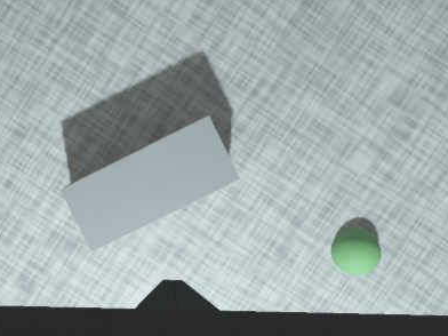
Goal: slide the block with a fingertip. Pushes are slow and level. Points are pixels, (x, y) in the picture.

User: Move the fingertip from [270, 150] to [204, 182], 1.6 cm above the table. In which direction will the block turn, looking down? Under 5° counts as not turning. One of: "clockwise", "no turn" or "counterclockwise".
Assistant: clockwise
